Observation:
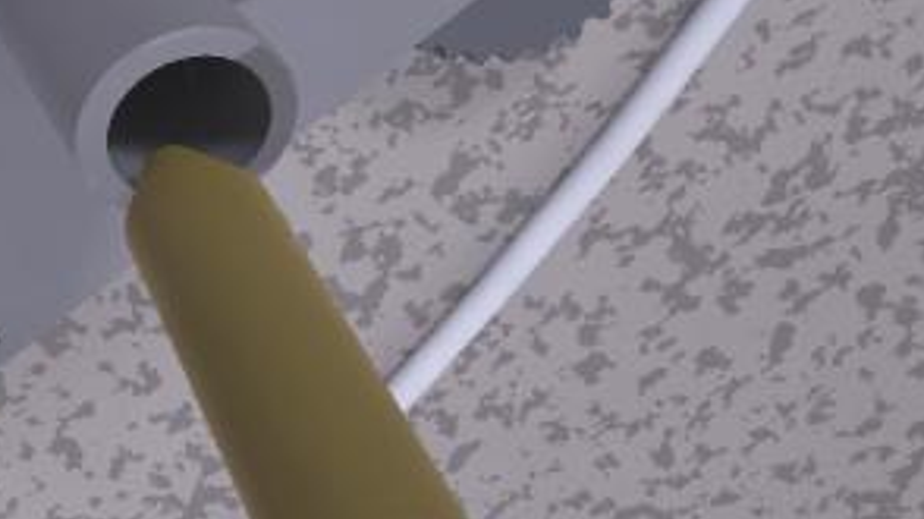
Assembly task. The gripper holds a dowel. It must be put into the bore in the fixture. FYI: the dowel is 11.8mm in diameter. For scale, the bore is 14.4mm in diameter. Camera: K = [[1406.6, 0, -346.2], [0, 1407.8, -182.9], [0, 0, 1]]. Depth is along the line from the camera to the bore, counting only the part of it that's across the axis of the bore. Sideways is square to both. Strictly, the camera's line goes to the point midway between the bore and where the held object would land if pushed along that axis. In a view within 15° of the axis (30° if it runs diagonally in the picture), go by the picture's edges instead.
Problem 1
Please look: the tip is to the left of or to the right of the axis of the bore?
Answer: left
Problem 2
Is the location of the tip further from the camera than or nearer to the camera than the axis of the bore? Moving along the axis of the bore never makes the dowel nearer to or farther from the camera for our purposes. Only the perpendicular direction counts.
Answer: further
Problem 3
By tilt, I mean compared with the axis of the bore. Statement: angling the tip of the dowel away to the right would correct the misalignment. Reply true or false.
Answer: false
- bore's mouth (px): (189, 128)
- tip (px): (170, 167)
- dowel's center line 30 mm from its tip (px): (316, 446)
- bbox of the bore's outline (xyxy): [106, 55, 271, 198]
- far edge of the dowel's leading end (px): (183, 186)
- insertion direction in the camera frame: [-0.09, -0.38, 0.92]
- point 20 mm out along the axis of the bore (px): (311, 290)
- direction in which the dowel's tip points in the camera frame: [0.02, -0.38, 0.92]
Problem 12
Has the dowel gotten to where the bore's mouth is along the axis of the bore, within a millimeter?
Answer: yes
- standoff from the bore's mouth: 0.4 mm
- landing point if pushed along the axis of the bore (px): (168, 165)
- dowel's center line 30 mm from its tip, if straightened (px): (364, 443)
